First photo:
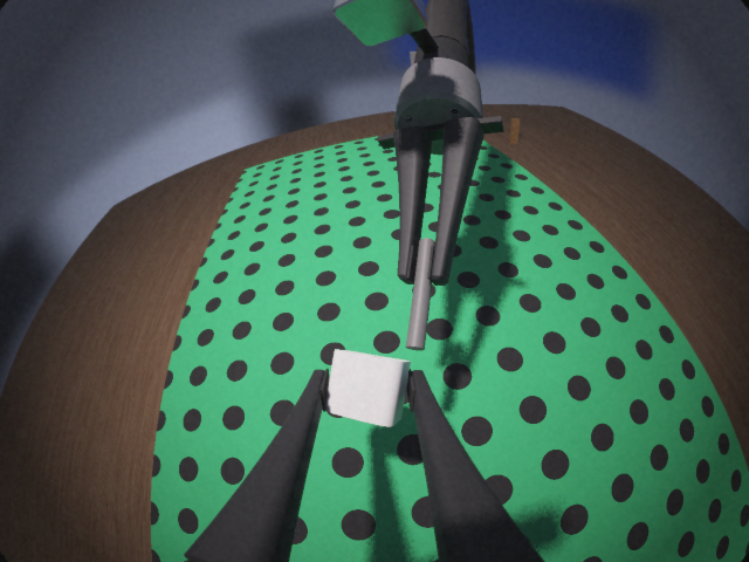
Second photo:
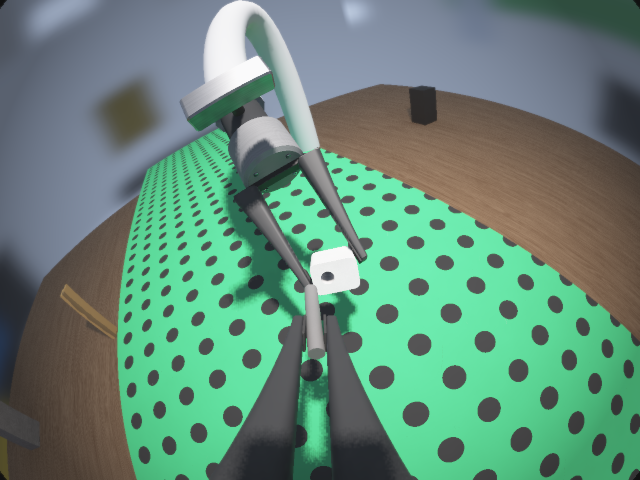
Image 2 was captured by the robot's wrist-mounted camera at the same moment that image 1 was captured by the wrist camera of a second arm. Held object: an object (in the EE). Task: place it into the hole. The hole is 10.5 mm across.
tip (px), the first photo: (414, 348)
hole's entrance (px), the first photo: (384, 357)
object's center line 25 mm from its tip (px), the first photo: (420, 302)
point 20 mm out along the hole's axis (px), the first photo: (390, 318)
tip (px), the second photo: (310, 289)
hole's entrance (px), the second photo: (327, 277)
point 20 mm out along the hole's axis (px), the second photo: (328, 289)
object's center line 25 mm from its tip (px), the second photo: (312, 310)
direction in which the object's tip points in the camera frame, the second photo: [-0.08, -0.39, 0.92]
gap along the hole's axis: 7 mm
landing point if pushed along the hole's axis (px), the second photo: (311, 285)
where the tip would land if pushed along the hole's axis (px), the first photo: (412, 361)

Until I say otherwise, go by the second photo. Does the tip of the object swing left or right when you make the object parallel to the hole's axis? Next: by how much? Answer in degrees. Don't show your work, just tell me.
right, 5°

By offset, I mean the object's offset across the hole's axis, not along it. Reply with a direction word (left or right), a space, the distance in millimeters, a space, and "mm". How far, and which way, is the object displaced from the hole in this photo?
left 13 mm

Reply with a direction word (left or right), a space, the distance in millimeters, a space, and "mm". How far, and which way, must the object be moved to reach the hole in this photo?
right 13 mm

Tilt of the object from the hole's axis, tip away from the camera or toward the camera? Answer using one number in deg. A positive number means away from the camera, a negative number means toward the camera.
-9

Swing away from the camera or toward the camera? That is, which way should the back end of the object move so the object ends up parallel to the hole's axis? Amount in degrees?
toward, 9°

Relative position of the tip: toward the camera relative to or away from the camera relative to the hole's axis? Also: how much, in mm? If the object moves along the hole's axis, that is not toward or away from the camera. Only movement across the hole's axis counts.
away, 7 mm

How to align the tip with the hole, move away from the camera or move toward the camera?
toward
